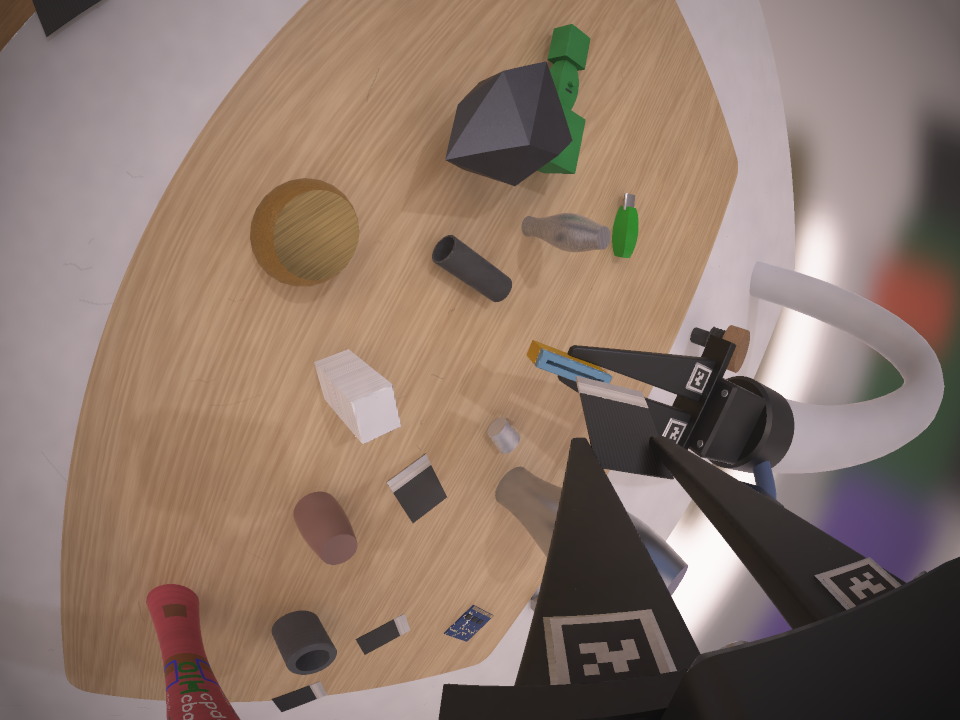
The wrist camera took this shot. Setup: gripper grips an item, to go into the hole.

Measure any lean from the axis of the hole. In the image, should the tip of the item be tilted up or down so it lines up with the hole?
down

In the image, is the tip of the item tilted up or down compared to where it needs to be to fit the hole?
up

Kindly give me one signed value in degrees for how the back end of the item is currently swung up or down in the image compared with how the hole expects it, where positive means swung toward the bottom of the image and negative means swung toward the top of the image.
+20°

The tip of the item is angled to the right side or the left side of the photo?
It is angled to the right side.

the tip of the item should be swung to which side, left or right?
left

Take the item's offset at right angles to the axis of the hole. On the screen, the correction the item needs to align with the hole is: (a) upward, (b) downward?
(b) downward

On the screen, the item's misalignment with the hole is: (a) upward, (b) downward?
(a) upward

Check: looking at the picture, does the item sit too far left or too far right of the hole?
Too far right

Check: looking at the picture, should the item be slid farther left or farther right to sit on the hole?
Farther left

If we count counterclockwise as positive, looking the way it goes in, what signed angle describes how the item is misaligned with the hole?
7°

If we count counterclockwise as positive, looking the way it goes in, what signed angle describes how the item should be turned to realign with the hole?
-7°

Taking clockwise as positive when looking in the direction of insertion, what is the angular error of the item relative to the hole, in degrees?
-7°

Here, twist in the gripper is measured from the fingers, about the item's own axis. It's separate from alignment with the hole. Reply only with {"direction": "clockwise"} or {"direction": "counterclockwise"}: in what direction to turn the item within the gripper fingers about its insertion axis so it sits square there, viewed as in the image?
{"direction": "counterclockwise"}

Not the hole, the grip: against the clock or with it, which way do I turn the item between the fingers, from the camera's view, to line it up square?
against

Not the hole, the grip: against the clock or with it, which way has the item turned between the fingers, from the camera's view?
with
